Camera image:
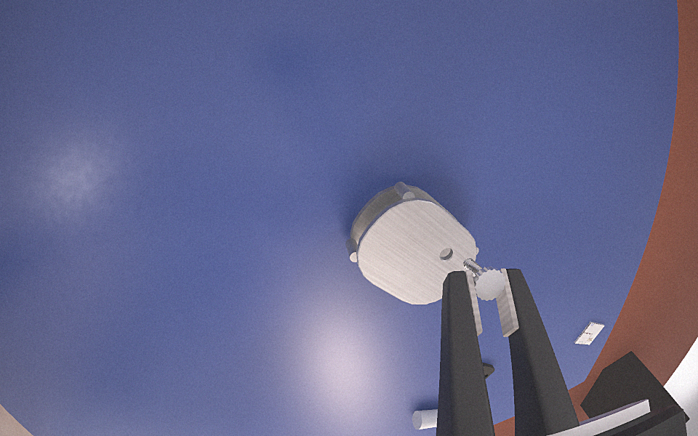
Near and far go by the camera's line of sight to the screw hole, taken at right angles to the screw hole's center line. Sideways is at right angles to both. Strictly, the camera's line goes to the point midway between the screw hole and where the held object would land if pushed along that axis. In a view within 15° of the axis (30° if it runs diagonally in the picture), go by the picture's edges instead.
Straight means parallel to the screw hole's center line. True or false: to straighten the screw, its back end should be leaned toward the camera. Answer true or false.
false
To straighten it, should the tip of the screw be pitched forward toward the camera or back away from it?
The tip should be pitched forward toward the camera.
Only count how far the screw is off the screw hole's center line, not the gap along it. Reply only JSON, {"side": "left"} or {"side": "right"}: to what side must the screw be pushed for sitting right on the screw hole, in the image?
{"side": "left"}
